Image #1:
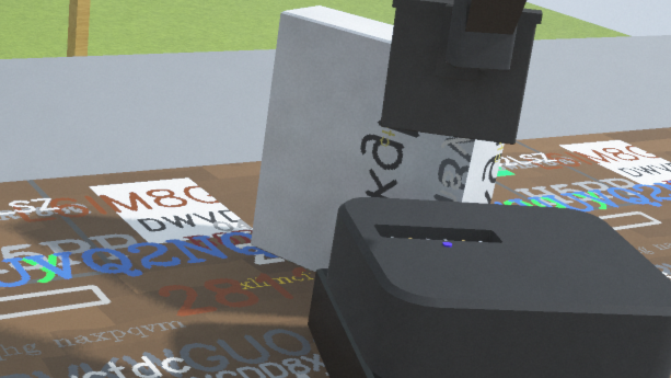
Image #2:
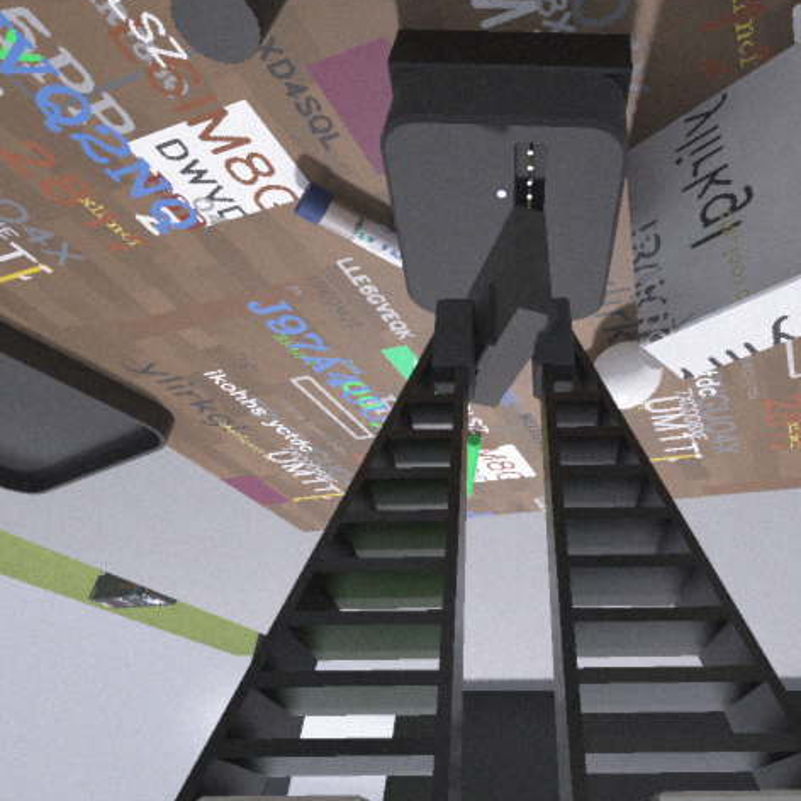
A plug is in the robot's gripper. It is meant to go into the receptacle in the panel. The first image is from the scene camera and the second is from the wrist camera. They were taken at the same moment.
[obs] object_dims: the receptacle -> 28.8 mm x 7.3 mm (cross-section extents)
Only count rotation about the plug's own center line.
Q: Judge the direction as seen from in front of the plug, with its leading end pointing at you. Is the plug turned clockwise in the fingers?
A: No

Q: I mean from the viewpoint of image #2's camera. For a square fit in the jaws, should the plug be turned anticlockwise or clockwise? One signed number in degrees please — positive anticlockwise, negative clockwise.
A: 22

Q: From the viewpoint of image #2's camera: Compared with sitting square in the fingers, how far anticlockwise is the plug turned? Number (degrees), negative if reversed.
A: -22
